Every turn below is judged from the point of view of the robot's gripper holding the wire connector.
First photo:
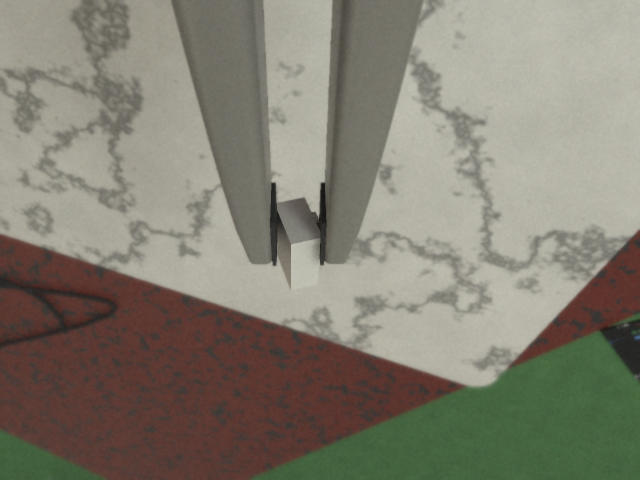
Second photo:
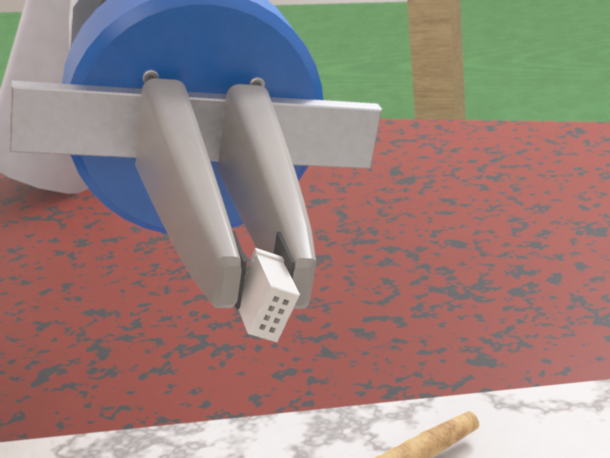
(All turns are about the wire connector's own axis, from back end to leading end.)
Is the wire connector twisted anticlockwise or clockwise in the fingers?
Anticlockwise
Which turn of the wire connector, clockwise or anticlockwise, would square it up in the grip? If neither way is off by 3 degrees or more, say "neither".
Clockwise
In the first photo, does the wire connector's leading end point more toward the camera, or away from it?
Away
